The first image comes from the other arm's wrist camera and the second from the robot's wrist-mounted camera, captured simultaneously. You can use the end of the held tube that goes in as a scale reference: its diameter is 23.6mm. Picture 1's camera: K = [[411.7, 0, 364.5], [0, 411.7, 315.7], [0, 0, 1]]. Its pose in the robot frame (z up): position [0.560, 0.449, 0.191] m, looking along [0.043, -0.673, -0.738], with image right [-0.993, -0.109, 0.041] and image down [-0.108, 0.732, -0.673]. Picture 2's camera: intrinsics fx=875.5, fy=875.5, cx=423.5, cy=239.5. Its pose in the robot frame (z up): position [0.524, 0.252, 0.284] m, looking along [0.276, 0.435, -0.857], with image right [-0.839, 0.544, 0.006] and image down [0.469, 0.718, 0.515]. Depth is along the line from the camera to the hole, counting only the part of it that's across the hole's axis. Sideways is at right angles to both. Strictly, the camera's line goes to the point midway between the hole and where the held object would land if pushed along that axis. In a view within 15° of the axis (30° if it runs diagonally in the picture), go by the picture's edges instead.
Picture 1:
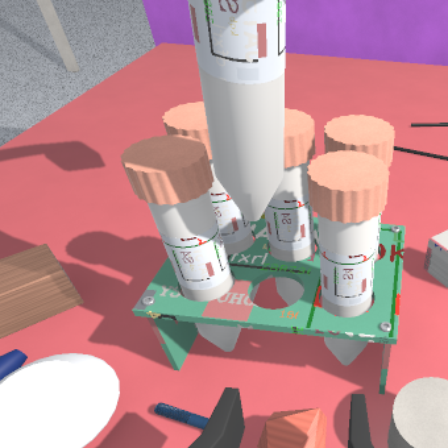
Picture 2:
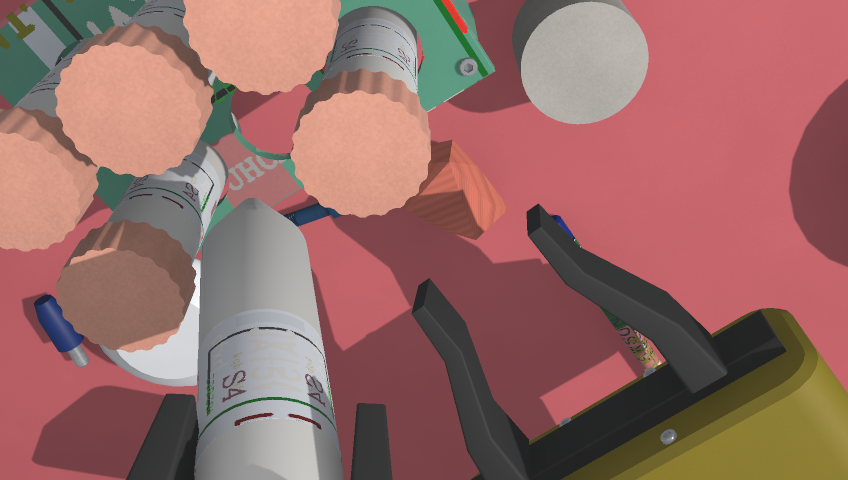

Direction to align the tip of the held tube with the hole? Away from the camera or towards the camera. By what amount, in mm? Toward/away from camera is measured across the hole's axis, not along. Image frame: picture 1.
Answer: away, 3.0 mm

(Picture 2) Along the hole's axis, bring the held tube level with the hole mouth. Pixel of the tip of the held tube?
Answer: (276, 134)

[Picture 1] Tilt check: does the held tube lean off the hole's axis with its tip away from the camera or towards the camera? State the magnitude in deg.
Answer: away, 10°

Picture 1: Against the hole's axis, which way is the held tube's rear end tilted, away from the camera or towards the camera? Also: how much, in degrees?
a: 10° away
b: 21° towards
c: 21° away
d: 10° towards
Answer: d

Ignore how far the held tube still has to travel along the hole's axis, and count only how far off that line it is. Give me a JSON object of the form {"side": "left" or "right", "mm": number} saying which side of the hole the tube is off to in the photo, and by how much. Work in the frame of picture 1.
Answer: {"side": "left", "mm": 4.5}

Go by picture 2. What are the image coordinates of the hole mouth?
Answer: (275, 117)

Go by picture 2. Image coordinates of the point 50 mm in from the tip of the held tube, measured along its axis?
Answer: (260, 334)

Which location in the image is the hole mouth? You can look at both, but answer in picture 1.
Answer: (276, 289)

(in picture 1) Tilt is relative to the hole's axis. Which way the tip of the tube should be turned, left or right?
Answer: It should be turned to the right.

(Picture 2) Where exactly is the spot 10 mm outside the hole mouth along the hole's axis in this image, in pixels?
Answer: (270, 132)

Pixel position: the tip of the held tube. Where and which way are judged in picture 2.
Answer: (251, 208)

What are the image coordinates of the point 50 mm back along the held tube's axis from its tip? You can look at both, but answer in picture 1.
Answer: (243, 88)

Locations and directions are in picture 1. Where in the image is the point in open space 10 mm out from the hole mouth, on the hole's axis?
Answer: (273, 273)

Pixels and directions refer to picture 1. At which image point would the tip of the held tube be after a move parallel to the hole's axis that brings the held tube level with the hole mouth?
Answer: (267, 294)

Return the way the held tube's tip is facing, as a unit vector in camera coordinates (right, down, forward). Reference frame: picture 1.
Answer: [-0.17, 0.55, 0.82]

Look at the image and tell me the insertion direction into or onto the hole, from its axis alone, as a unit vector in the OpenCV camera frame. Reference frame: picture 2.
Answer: [-0.01, -0.51, 0.86]

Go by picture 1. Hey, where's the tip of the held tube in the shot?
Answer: (252, 216)
